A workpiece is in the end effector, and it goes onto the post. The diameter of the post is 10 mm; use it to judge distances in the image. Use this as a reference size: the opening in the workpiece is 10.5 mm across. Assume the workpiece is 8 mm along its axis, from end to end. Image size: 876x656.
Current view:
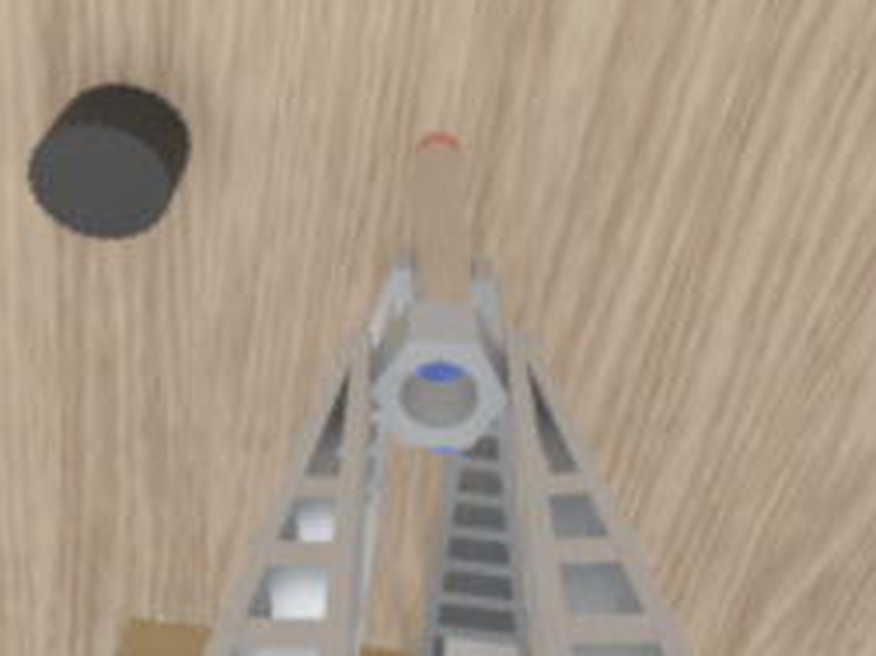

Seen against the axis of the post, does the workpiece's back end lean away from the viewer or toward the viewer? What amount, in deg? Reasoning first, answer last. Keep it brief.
Leading end at (438, 350)
10 mm back along its center line: (439, 404)
If it were straight, that would be at (439, 404)
The difference has a component of 0.0 px toward the viewer
At about 6.54 px/mm, that's 0.0 / 6.54 = 0.0 mm
Its back end leans asin(0.0 / 10) = 0° that way
Final answer: 0 degrees
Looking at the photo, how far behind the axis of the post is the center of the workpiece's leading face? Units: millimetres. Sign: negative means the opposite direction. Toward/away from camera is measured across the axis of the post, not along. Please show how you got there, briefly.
Leading end at (438, 350), post at (447, 427)
Gap along the axis ≈ 0.5 mm
Pushed straight on, it lands at (438, 348)
Its miss has a component of 79.1 px toward the viewer
Scale that way ≈ 5.91 px/mm
Offset = 79.1 / 5.91 = 13.4 mm
Final answer: -13.4
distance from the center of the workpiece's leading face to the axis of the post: 13.4 mm
